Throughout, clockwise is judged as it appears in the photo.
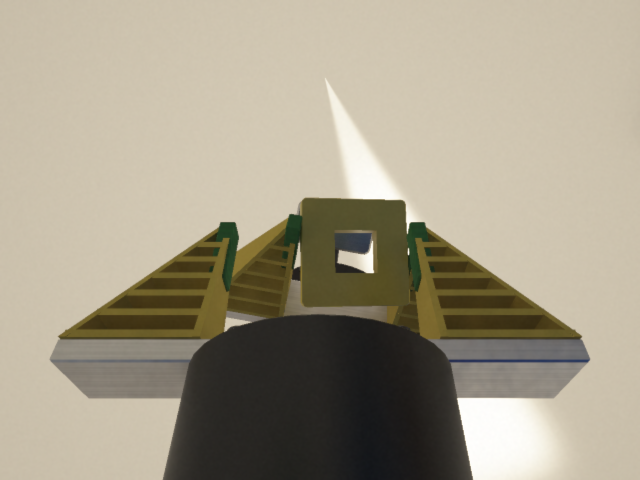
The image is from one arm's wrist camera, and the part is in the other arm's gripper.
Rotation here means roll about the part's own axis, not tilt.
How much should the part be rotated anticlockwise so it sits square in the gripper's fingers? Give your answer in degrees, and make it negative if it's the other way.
-11.2
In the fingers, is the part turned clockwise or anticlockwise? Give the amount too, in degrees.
anticlockwise, 11.2 degrees
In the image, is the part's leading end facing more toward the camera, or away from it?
toward
